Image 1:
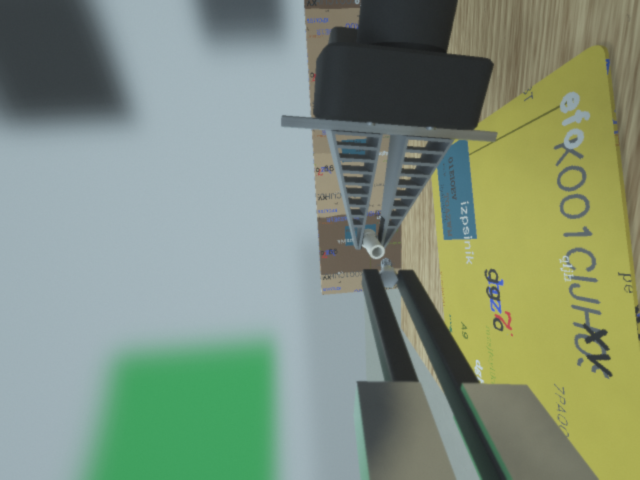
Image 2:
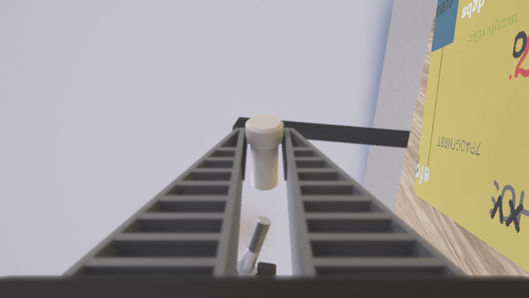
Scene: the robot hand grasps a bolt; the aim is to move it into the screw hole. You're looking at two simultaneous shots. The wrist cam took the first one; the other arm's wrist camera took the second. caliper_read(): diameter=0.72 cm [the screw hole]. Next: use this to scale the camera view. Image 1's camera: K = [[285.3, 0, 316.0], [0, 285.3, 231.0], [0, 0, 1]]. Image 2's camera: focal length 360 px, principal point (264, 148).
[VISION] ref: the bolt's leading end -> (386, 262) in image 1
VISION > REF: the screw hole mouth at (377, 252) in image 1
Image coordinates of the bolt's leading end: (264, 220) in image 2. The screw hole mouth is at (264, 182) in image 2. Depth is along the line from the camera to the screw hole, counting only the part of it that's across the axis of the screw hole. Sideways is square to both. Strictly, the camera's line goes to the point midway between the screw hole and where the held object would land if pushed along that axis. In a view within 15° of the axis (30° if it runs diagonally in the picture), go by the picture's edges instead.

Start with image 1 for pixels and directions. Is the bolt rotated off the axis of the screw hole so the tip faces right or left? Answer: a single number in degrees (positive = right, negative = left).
+7
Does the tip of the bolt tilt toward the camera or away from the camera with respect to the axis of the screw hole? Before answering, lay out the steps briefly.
Tip at (386, 262)
20 mm back along its center line: (387, 273)
If it were straight, that would be at (398, 280)
The difference has a component of 10.3 px toward the camera
At about 1.53 px/mm, that's 10.3 / 1.53 = 6.7 mm
Its back end leans asin(6.7 / 20) = 20° that way, so its tip points away from the camera
So: Away
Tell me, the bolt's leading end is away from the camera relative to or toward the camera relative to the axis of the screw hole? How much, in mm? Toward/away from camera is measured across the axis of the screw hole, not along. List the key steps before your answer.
Image 1: tip at (386, 262), screw hole at (377, 252)
Image 2: tip at (264, 220), screw hole at (264, 182)
Let g be the gap along the axis, d the offset away from image 1's camera, and s the offset to the right in image 1
s ≈ 1.0 mm
In image 1 it looks 8.1 mm out along the axis: 0.54 g + 0.84 d = 8.1
In image 2 it looks 14.9 mm out along the axis: 0.81 g - 0.46 d + 0.37 s = 14.9
Solving: g = 17.2 mm, d = -1.4 mm
So: Toward, 1.4 mm
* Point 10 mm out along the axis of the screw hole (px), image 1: (382, 259)
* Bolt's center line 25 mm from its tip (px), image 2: (245, 269)
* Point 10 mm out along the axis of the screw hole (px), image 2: (264, 203)
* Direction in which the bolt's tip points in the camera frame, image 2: [0.31, -0.89, -0.32]
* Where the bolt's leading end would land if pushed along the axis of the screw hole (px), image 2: (264, 185)
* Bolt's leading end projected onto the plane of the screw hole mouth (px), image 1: (377, 249)
